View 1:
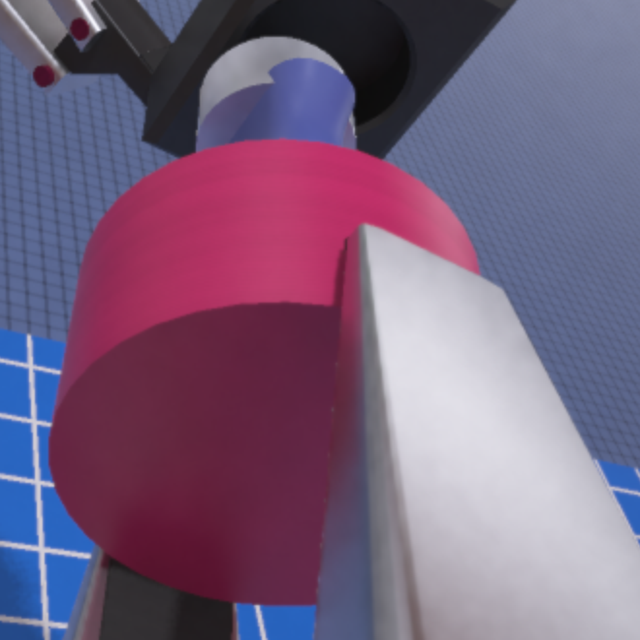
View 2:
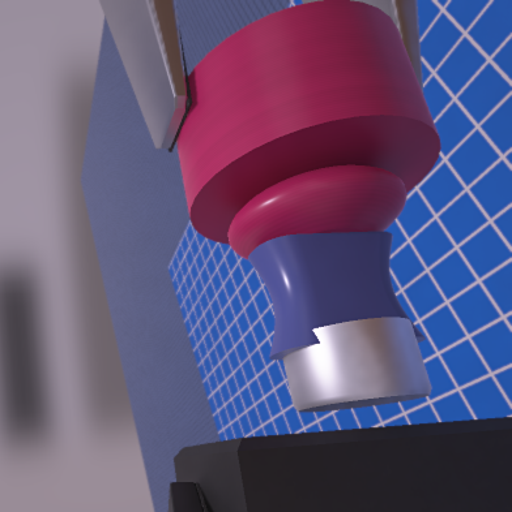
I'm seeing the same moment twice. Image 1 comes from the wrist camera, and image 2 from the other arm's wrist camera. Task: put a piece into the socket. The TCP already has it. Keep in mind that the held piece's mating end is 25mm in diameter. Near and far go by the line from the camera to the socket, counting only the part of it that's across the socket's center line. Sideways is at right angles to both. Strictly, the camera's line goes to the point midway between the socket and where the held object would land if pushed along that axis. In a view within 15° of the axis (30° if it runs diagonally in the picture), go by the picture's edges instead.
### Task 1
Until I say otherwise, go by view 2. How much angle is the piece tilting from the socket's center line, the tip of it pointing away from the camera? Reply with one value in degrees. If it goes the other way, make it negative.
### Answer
0.4
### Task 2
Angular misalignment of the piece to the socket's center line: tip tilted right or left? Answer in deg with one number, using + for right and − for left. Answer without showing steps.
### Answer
0.7
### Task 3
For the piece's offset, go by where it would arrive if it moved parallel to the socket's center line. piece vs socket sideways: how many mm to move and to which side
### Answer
9 mm, left
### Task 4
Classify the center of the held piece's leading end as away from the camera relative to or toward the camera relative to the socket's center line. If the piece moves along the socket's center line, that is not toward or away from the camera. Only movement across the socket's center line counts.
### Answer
Toward
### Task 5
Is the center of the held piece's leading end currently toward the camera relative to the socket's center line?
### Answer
Yes
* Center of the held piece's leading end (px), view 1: (275, 98)
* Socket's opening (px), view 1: (325, 67)
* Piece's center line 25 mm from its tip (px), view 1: (276, 191)
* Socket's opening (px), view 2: (319, 434)
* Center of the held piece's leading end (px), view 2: (360, 404)
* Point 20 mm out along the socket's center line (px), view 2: (299, 341)
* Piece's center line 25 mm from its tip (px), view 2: (329, 289)
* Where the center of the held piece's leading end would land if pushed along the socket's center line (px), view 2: (366, 429)
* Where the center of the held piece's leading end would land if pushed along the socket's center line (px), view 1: (275, 81)
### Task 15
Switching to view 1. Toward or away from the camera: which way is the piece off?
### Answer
Away from the camera
